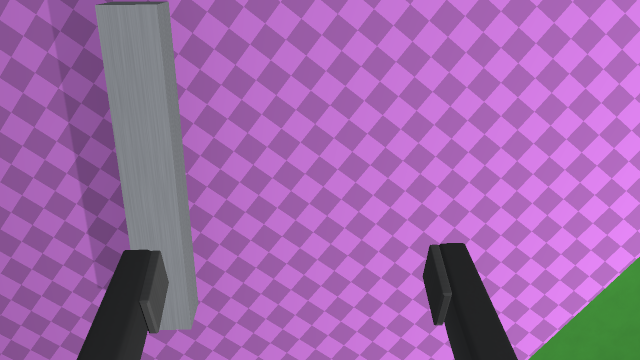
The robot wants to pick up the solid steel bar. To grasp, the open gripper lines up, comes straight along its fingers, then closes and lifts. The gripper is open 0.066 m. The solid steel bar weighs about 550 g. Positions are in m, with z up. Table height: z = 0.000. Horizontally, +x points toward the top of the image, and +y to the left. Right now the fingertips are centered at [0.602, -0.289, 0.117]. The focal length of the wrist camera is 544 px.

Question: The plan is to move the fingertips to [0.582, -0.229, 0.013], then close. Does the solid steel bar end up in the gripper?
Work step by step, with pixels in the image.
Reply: Open fingertips: [81, 186] and [233, 183]
Their height above the table: 0.013 m
Way in: clear.
The fingers overlap it by 0.011 m from their tips.
Width at the pads: 0.022 m
Once gripped, the pads press on it head-on.
Weight: about 550 g
Center of mass: [154, 177]
The pads can hold that.
Answer: Yes

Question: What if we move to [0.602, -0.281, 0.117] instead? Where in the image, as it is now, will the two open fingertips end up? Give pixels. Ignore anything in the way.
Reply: [132, 266] and [394, 260]

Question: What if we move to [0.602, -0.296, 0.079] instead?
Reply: [211, 205] and [418, 201]

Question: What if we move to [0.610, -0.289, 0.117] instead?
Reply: [159, 237] and [425, 232]

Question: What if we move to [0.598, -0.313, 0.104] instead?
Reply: [262, 250] and [496, 245]
